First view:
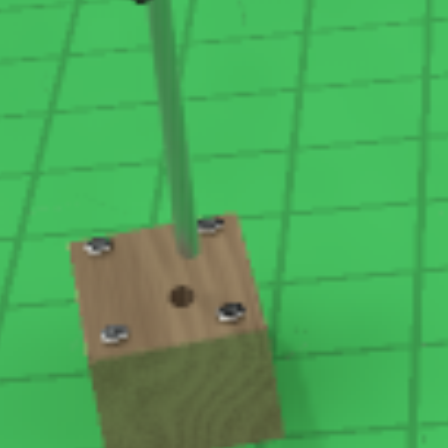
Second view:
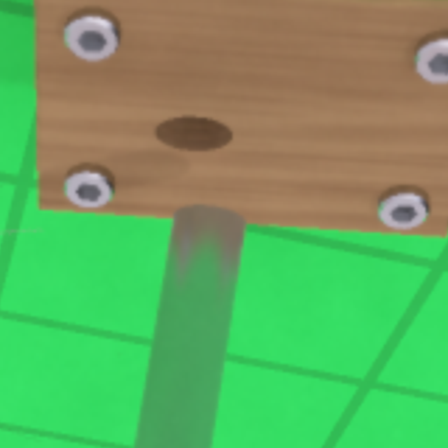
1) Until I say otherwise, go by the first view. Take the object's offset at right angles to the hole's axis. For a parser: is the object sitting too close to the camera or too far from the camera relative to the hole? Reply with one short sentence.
It is too far from the camera.
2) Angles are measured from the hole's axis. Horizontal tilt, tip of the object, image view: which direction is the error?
Left
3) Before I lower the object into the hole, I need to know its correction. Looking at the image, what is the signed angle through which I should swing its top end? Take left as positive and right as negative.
2°
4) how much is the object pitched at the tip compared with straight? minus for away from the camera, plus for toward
-4°
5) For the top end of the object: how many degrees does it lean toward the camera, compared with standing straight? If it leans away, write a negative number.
+4°
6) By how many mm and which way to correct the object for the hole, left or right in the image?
2 mm left
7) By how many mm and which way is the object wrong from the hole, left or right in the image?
2 mm right
